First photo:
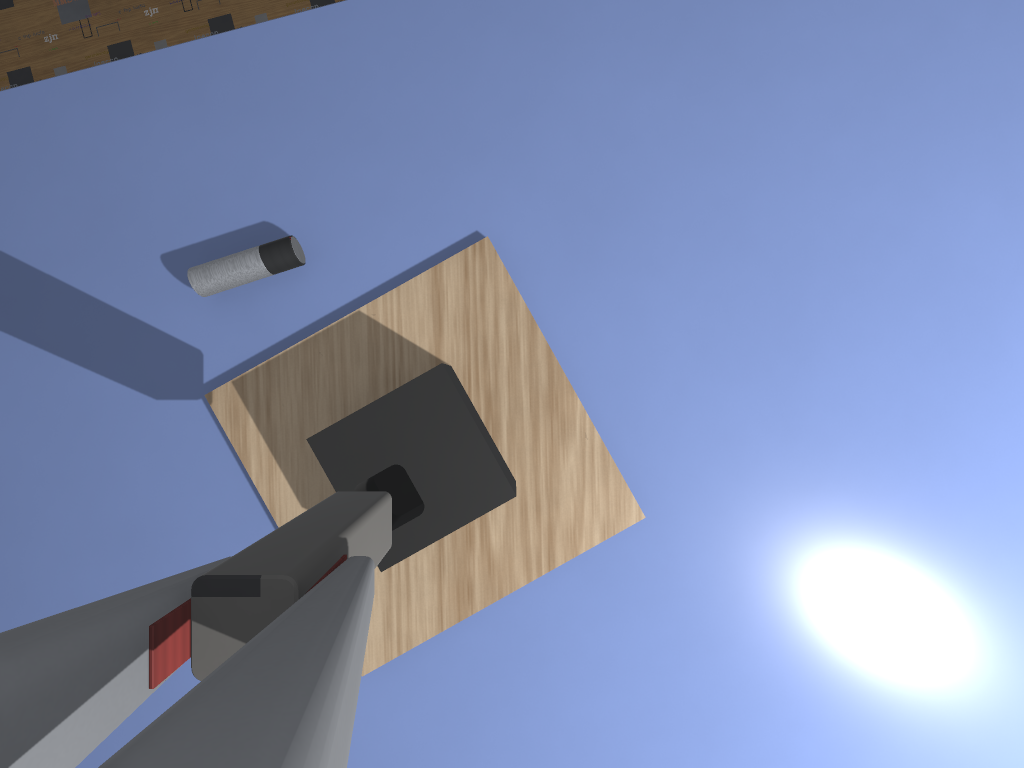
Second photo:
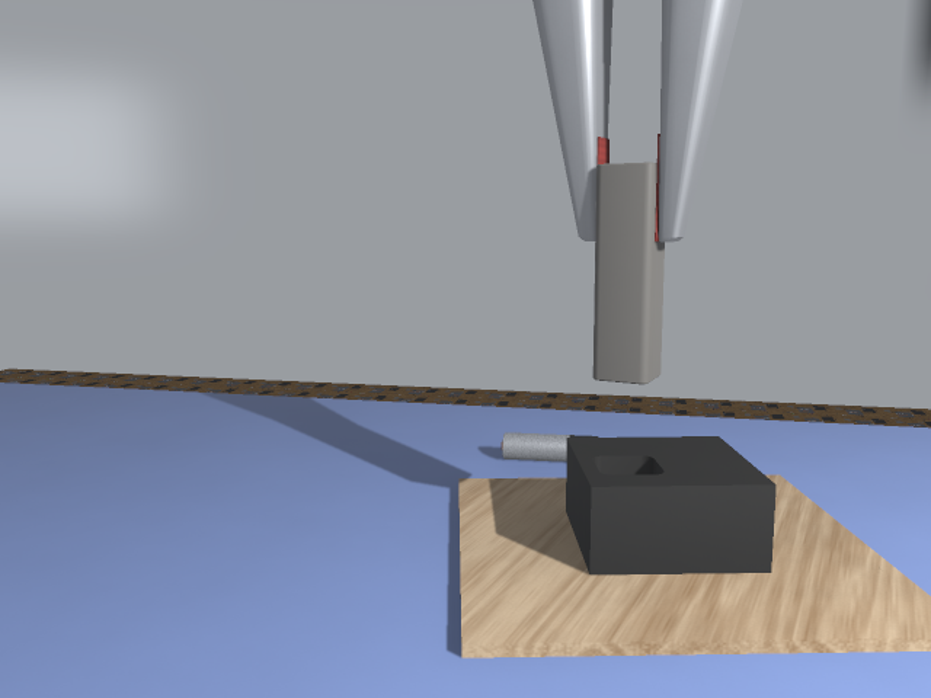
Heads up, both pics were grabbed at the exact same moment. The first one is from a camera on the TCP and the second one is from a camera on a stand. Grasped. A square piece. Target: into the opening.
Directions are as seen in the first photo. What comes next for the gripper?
Twist the square piece 29° anticlockwise, as seen from its rear end. Move the square piece 1.1 mm to the right. Then guide it straight in.
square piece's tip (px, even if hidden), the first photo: x=362, y=520
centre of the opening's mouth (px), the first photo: x=389, y=499
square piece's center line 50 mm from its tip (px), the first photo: x=301, y=576
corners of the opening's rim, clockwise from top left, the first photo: x=350, y=488, x=400, y=460, x=428, y=510, x=378, y=538
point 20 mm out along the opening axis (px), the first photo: x=375, y=512
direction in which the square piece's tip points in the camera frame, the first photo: [0.00, 0.00, 1.00]
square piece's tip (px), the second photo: x=627, y=377
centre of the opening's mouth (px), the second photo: x=627, y=465
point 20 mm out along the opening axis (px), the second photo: x=628, y=412
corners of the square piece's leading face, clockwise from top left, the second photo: x=592, y=379, x=610, y=370, x=660, y=375, x=645, y=384
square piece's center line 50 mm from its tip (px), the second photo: x=630, y=240
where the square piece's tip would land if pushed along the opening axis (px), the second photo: x=624, y=464
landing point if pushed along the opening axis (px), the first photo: x=386, y=498
